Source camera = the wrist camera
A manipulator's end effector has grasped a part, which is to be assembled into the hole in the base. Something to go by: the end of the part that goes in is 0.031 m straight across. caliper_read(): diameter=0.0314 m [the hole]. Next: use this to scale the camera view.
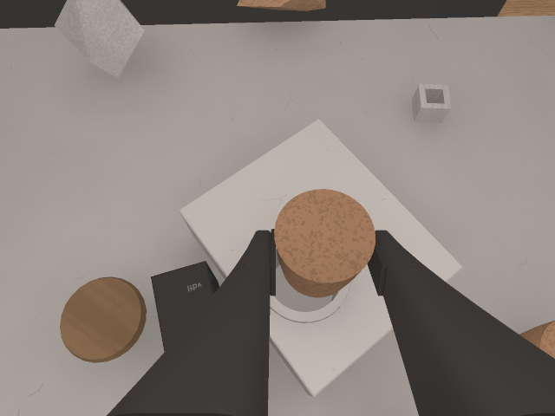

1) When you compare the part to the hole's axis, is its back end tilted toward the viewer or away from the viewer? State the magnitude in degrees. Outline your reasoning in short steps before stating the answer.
Leading end at [316, 262]
30 mm back along its center line: [324, 233]
If it were straight, that would be at [324, 237]
The difference has a component of 3.5 px away from the viewer
At about 2.88 px/mm, that's 3.5 / 2.88 = 1.2 mm
Its back end leans asin(1.2 / 30) = 2° that way, so its leading end points toward the viewer
Answer: 2° away
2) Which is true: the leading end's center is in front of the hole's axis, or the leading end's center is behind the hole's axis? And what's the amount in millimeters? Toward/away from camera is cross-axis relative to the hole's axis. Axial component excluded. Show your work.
Leading end at [316, 262], hole at [304, 273]
Gap along the axis ≈ 10.8 mm
Pushed straight in, it lands at [314, 269]
Its miss has a component of 6.5 px away from the viewer
Scale that way ≈ 2.33 px/mm
Offset = 6.5 / 2.33 = 2.8 mm
Answer: 2.8 mm behind
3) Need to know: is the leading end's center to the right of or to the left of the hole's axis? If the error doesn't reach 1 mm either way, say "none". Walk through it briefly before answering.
Leading end at [316, 262], hole at [304, 273]
Gap along the axis ≈ 10.8 mm
Pushed straight in, it lands at [314, 269]
Its miss has a component of 8.4 px to the right
Scale that way ≈ 2.41 px/mm
Offset = 8.4 / 2.41 = 3.5 mm
Answer: Right
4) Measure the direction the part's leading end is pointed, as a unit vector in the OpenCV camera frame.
[0.00, 0.44, 0.90]
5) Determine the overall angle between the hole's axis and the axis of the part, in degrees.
2
